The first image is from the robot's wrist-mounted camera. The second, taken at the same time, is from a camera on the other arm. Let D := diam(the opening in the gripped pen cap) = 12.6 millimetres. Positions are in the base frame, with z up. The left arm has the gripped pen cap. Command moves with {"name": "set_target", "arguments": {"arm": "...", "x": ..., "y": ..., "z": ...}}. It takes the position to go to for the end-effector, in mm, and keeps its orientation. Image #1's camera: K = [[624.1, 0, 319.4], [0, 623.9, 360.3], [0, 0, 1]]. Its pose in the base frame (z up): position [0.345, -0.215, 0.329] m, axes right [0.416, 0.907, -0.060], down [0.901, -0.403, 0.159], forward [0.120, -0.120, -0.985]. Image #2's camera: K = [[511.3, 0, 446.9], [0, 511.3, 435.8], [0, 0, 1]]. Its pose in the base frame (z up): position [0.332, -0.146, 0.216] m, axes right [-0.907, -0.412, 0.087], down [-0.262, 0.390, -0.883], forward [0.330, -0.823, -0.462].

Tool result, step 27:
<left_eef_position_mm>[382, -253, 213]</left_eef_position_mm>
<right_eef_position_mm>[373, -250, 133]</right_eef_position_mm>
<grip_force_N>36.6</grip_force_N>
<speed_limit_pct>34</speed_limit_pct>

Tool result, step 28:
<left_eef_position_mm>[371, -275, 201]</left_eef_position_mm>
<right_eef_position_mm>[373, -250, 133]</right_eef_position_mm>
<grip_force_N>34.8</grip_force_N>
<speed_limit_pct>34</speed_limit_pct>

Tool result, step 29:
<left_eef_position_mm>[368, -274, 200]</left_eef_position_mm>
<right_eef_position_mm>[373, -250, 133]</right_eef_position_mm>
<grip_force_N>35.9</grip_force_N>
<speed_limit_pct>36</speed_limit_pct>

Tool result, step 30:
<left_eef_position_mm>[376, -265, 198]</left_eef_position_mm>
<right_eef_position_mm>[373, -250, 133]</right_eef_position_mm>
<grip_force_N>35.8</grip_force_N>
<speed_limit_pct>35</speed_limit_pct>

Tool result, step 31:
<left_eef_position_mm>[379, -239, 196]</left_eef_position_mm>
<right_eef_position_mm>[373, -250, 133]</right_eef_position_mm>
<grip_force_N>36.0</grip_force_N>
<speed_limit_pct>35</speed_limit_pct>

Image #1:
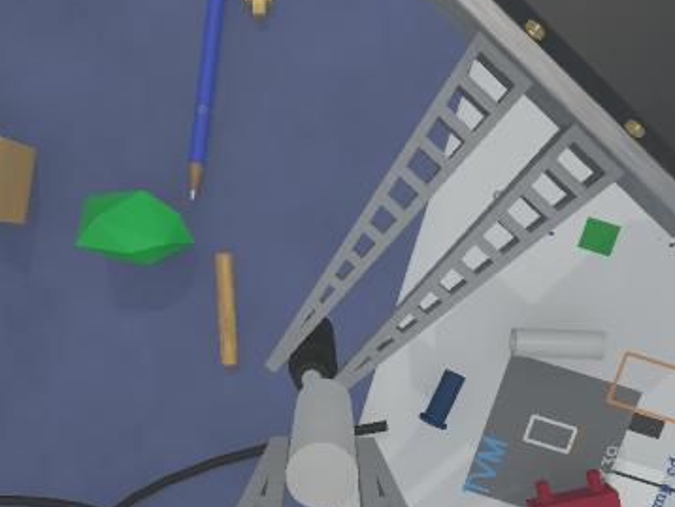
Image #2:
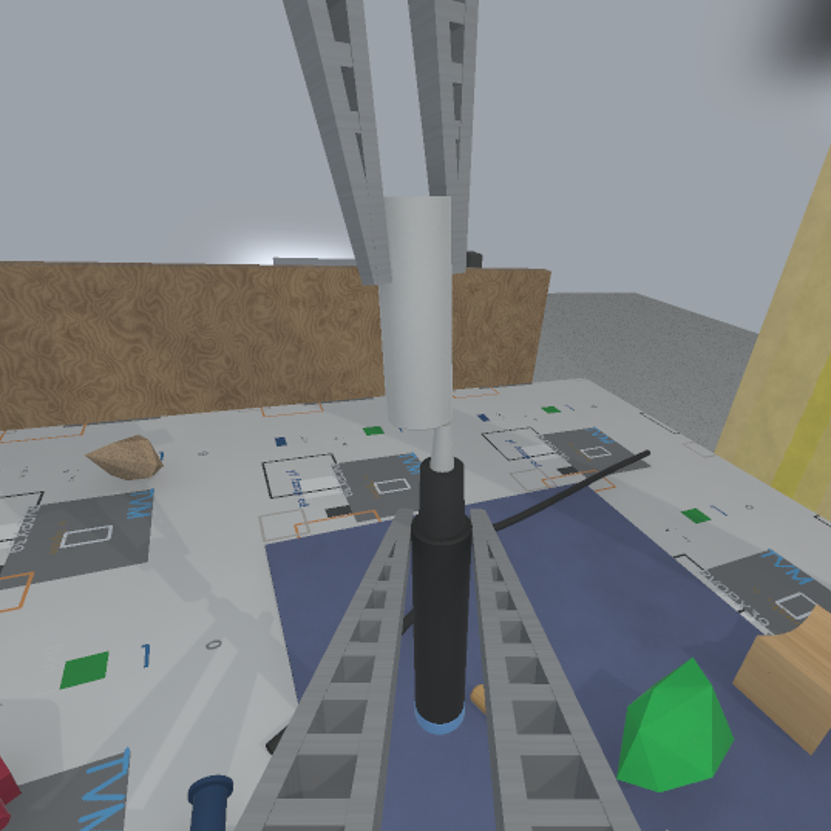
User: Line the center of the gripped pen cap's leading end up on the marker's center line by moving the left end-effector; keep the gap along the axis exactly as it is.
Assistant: {"name": "set_target", "arguments": {"arm": "left", "x": 374, "y": -241, "z": 196}}
